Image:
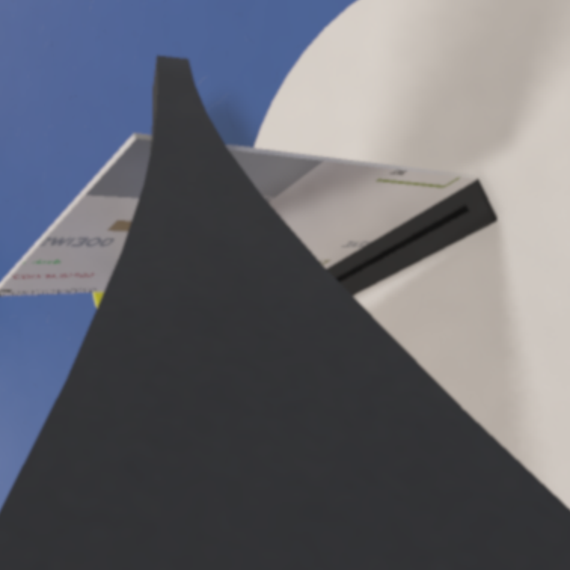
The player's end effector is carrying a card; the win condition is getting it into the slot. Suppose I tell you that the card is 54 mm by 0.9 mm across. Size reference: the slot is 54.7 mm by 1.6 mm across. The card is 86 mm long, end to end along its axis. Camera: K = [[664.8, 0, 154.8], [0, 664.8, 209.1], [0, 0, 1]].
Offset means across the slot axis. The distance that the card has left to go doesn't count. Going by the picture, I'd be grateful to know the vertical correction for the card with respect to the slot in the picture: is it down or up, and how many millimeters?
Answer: Down, 5.1 mm

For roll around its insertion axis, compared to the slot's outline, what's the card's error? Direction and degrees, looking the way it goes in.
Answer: Counterclockwise 1.9°

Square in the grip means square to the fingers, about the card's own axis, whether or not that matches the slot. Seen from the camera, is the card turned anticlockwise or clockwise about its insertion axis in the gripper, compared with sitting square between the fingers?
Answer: Clockwise

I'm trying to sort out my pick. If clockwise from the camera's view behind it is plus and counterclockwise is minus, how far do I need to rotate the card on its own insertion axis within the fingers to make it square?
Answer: -28.2°

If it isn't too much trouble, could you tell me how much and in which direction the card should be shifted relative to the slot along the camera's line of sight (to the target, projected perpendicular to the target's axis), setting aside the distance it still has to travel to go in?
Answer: 7.4 mm away from the camera

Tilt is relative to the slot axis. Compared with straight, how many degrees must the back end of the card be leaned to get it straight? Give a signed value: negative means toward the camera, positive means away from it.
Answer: +5.1°

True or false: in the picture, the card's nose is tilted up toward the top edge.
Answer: False

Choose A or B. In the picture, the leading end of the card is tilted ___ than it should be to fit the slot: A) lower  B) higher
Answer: A
